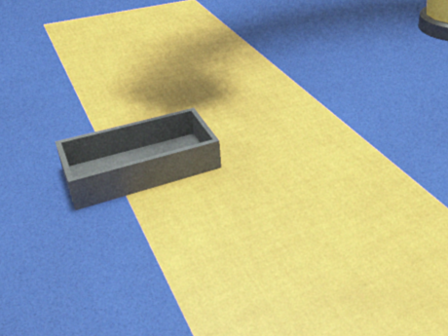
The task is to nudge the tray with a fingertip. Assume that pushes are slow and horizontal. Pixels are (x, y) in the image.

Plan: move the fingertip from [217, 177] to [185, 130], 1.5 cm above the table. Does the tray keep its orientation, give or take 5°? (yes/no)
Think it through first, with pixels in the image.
In the image, it goes mostly up.
The center of mass is at [140, 158]. Projected to the push's height, it's at [139, 153].
The push's line passes right of the center of mass.
Pushing up, right of the center of mass, turns it counterclockwise.
Answer: no
